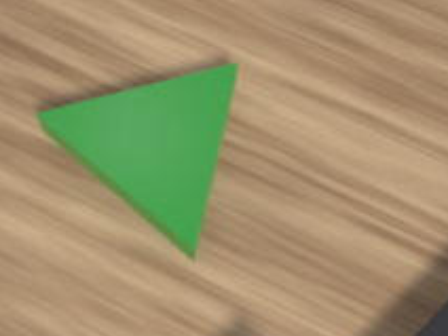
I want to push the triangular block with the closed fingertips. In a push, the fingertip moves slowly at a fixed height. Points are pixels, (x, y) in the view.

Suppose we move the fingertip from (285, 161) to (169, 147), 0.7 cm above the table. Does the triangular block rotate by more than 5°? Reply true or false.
false
